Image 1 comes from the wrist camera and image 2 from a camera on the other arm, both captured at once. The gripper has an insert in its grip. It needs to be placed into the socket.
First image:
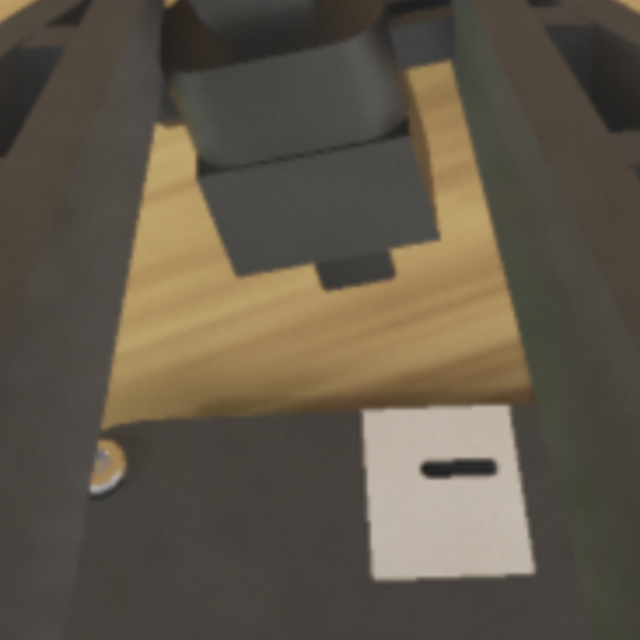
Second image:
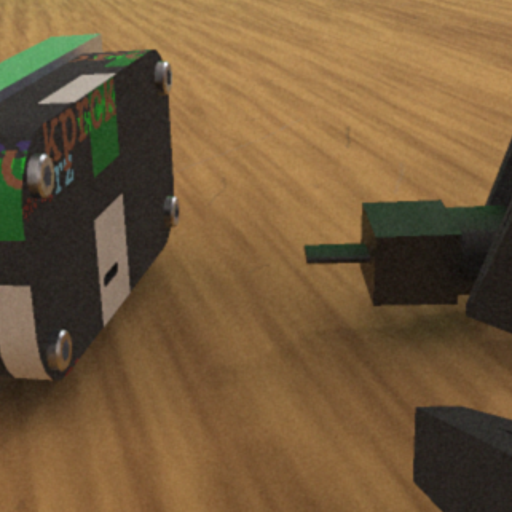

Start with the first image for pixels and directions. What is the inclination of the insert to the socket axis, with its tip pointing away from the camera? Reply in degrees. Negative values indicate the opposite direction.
0
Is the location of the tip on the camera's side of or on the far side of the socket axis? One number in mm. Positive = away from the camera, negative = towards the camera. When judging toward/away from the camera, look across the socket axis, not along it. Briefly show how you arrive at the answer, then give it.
The first image: tip at [359, 281], socket at [459, 468]
The second image: tip at [305, 254], socket at [111, 274]
Let g be the gap along the axis, d the offset away from the first image's camera, and s the offset to the right in the first image
s ≈ -8.8 mm
In the first image it looks 13.4 mm out along the axis: 0.55 g + 0.84 d + 0.04 s = 13.4
In the second image it looks 28.5 mm out along the axis: 0.95 g + 0.08 d - 0.29 s = 28.5
Solving: g = 27.4 mm, d = -1.6 mm
Final answer: -1.6
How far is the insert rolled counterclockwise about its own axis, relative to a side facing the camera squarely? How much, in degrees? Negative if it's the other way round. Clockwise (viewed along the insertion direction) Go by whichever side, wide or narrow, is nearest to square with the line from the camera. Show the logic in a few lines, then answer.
Across its tip, its midline runs from [322, 288] to [397, 274]
Square to the camera, that would run from [323, 294] to [396, 268]
So it's rolled about 12° clockwise
Final answer: -12
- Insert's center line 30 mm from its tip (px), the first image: [266, 6]
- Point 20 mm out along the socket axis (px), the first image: [464, 329]
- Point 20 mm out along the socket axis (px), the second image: [244, 277]
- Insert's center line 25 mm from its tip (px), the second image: [487, 249]
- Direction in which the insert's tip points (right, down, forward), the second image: [-0.98, 0.02, 0.22]
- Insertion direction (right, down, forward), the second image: [-0.91, -0.05, 0.41]
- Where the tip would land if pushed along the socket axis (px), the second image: [127, 251]
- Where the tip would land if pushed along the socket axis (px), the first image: [363, 476]
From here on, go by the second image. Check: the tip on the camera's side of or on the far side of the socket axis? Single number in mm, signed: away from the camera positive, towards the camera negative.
8.1
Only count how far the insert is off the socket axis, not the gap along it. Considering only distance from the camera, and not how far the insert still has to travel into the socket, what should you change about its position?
Move it closer to the camera
